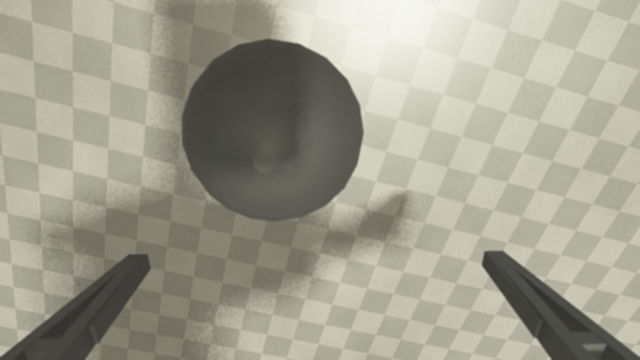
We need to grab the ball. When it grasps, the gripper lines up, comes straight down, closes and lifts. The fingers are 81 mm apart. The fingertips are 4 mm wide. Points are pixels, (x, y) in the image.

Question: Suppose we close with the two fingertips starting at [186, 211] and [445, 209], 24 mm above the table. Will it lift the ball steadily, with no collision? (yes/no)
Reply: no
